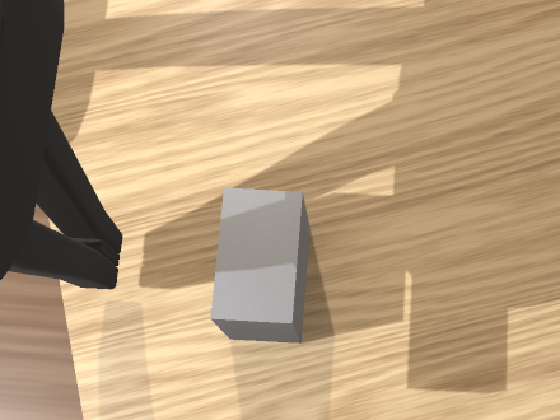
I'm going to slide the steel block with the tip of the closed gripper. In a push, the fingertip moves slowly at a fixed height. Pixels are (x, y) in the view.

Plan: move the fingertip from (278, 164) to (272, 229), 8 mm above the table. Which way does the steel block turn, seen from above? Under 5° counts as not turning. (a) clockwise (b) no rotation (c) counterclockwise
b
